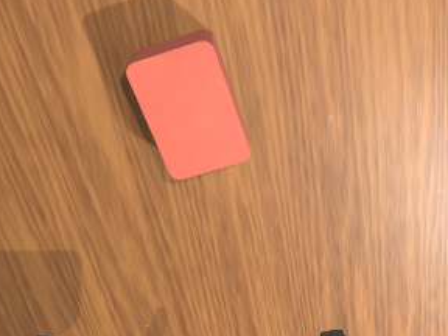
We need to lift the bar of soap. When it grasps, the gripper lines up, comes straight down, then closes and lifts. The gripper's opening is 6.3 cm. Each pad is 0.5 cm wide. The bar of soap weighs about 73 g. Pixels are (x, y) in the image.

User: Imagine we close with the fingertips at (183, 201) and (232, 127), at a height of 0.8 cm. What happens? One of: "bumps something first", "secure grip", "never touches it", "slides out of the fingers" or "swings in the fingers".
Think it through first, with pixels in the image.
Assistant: Way in: a finger hits the bar of soap at (236, 137).
Answer: bumps something first
